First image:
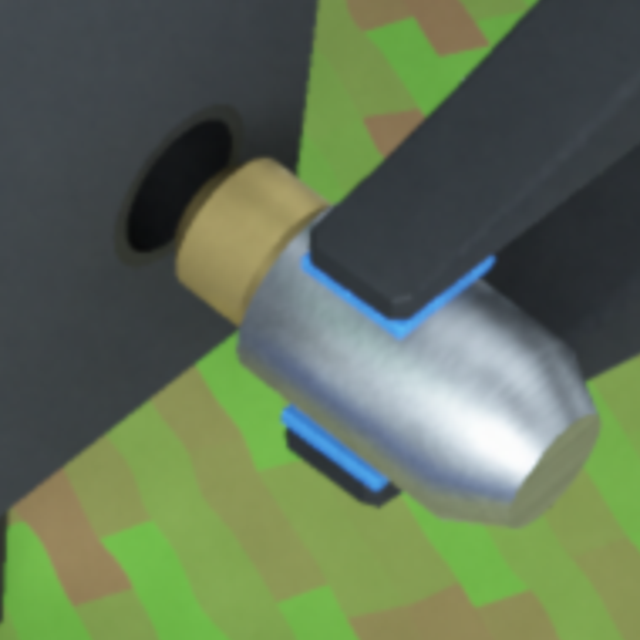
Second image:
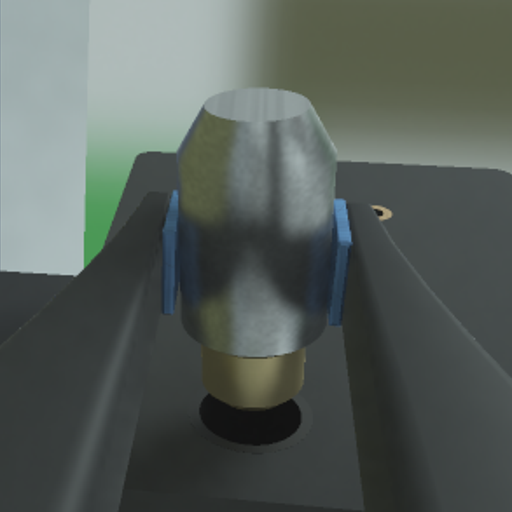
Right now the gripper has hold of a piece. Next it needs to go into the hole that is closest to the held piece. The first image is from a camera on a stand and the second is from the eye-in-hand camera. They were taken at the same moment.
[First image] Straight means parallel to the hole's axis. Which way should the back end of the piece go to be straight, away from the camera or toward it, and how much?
Toward the camera, 2.3 degrees.

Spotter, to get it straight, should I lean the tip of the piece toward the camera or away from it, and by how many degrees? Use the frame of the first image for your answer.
Away from the camera, 2.3°

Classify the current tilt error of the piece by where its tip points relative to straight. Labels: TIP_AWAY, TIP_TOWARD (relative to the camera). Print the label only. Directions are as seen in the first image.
TIP_TOWARD
